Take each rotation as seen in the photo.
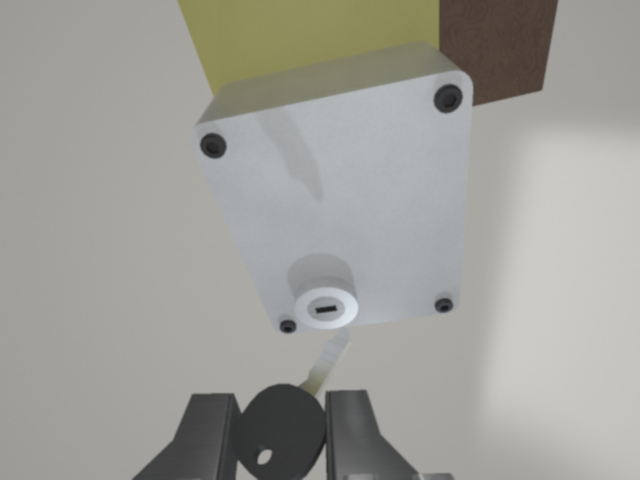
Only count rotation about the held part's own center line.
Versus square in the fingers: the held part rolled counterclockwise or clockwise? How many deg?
counterclockwise, 11°
